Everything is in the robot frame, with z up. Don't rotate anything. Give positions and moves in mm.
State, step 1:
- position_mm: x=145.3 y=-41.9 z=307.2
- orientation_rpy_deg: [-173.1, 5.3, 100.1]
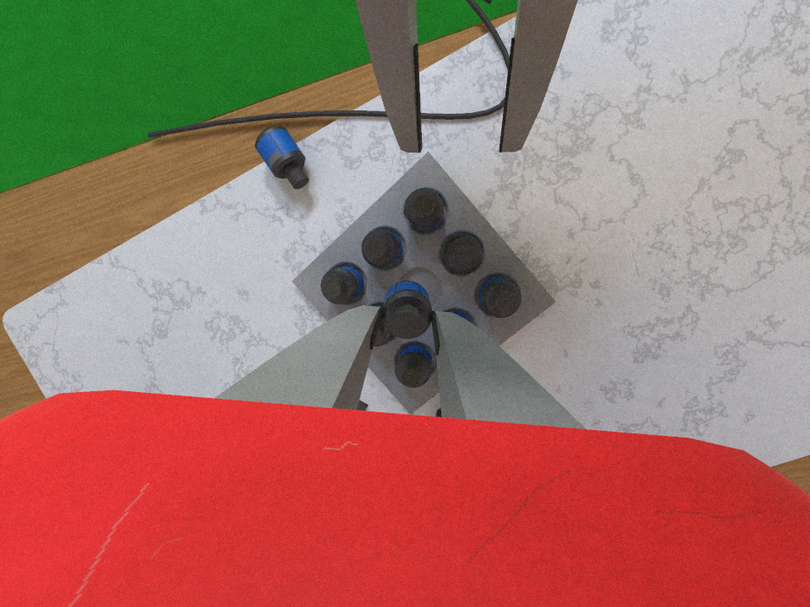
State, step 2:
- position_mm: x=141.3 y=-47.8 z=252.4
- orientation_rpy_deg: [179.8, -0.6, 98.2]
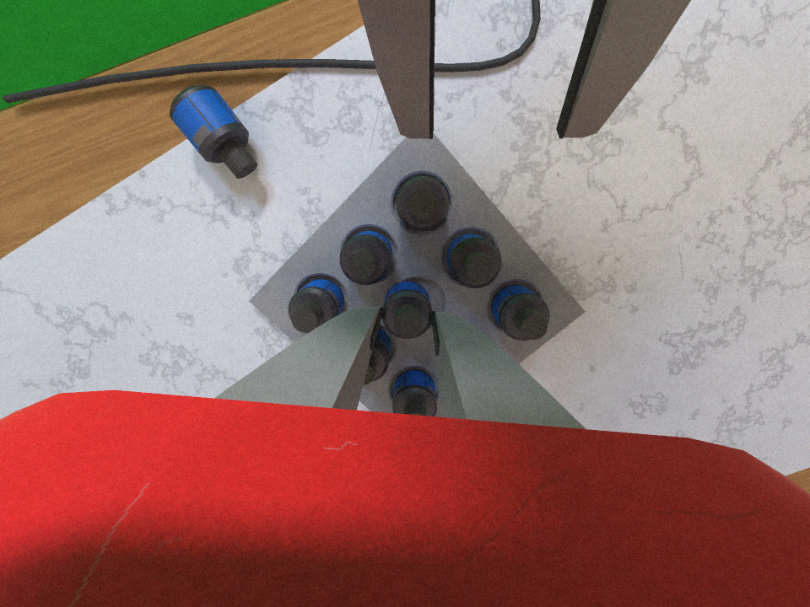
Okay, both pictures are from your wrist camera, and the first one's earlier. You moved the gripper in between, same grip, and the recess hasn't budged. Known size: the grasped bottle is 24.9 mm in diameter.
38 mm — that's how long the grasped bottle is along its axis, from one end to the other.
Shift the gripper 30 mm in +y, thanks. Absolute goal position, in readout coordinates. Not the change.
x=141.3 y=-17.8 z=252.4
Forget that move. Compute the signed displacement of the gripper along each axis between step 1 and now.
x=-4.0 y=-5.9 z=-54.8
